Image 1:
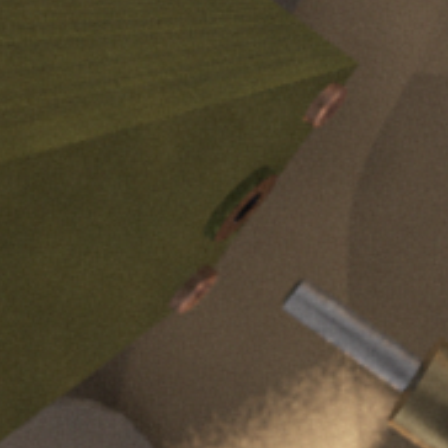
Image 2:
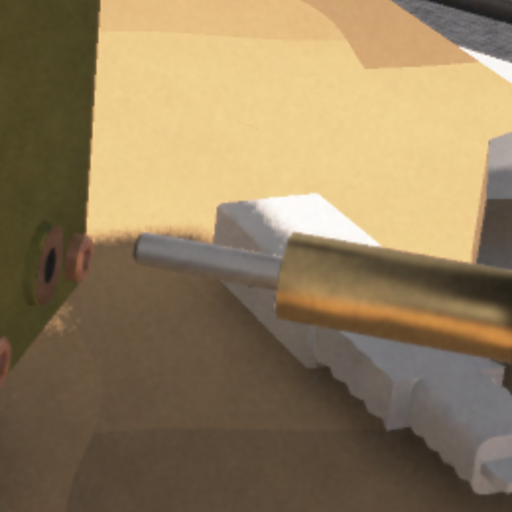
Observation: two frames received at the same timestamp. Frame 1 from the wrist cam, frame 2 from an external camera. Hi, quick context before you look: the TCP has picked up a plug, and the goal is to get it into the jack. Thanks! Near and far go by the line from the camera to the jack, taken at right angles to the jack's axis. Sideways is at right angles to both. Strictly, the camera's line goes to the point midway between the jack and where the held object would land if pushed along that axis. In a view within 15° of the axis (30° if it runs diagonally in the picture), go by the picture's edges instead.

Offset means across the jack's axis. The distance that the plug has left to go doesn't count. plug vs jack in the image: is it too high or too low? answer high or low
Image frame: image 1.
low
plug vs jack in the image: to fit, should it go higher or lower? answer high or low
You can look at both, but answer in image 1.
high
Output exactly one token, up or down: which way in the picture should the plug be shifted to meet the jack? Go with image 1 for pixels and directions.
up
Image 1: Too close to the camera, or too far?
Too close.
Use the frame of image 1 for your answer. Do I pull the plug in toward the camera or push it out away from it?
Push it out away from the camera, 3.5 mm.
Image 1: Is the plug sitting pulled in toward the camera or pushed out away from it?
Pulled in toward the camera, 3.5 mm.
